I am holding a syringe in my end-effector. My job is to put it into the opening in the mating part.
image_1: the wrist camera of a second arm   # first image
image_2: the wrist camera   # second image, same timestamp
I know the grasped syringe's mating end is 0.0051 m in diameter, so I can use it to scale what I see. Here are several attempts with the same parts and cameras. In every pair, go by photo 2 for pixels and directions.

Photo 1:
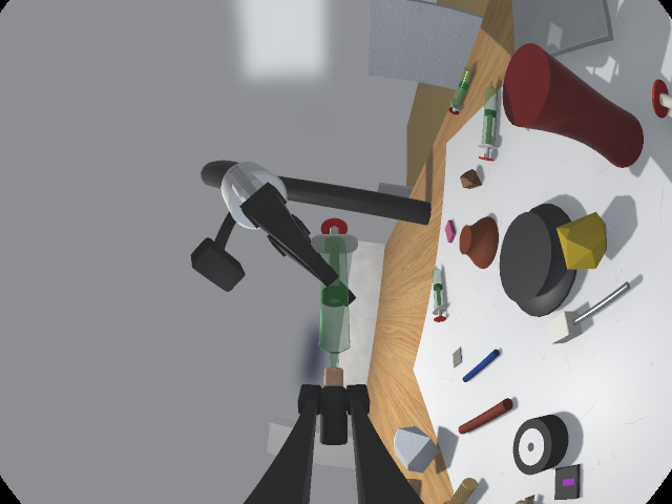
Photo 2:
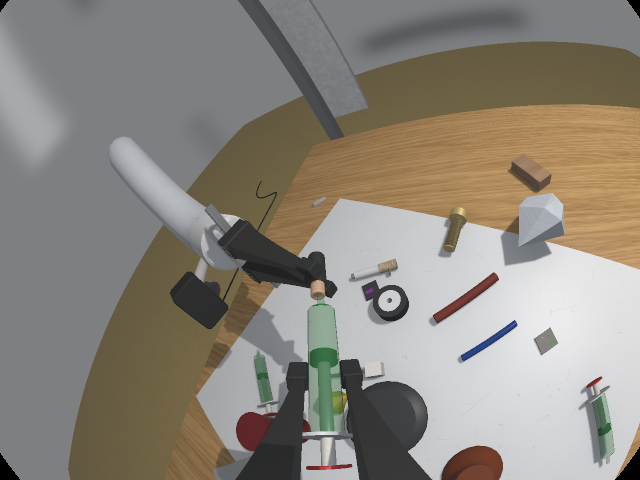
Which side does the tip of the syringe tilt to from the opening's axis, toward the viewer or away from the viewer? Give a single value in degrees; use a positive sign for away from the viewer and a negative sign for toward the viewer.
0
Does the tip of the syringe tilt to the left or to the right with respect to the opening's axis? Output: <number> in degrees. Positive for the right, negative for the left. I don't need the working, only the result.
0
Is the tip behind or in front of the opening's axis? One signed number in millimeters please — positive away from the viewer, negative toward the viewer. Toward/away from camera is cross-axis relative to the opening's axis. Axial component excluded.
0
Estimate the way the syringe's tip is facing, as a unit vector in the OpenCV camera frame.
[-0.03, -0.58, 0.81]
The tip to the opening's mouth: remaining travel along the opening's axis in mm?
1 mm

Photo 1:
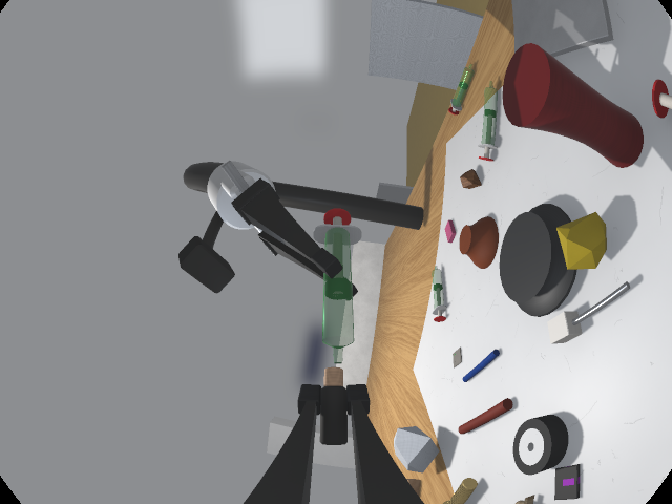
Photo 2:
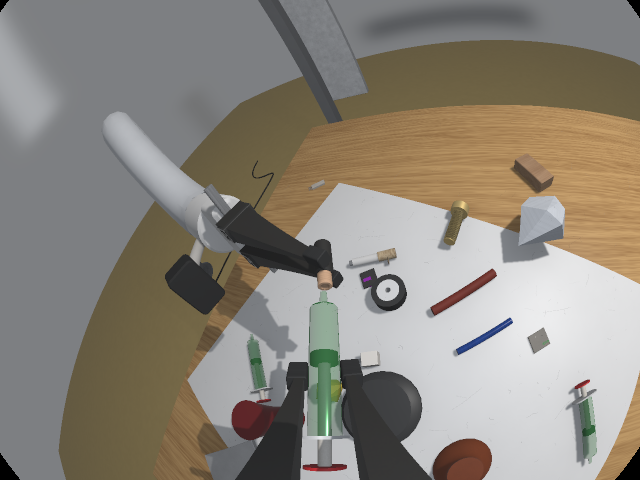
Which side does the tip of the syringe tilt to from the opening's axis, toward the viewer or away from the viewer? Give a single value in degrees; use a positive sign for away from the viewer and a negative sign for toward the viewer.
-1
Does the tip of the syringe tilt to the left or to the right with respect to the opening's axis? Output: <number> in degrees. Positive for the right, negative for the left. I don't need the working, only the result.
2
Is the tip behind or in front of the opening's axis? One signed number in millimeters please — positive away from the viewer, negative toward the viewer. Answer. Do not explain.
3
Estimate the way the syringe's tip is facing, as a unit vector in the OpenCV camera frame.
[0.00, -0.66, 0.75]
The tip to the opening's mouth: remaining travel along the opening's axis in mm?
3 mm

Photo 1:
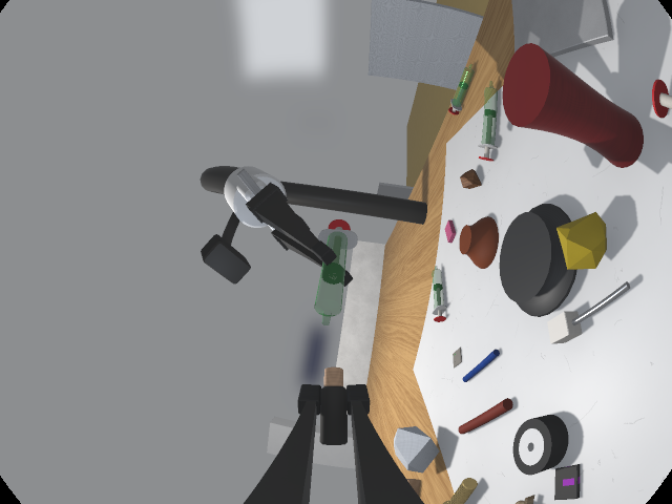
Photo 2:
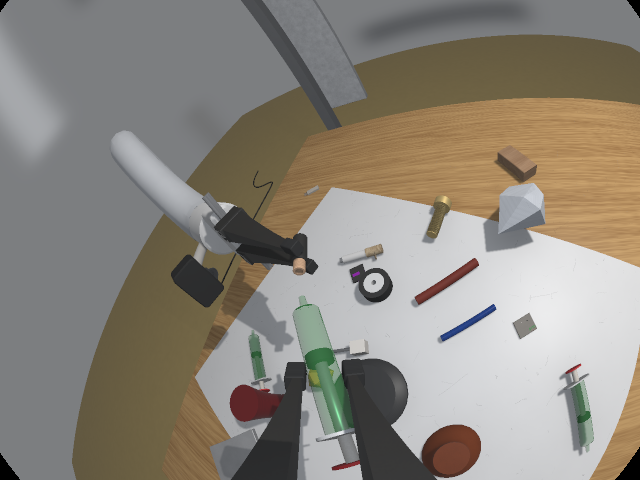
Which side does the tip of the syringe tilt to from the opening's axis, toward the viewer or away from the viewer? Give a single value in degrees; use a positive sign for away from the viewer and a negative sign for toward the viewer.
2
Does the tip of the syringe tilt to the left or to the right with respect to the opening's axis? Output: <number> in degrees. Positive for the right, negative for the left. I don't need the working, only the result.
-13
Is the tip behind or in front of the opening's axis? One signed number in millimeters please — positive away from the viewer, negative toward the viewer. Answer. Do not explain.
-7
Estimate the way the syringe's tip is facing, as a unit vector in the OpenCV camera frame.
[-0.25, -0.59, 0.77]
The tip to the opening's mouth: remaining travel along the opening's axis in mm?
28 mm
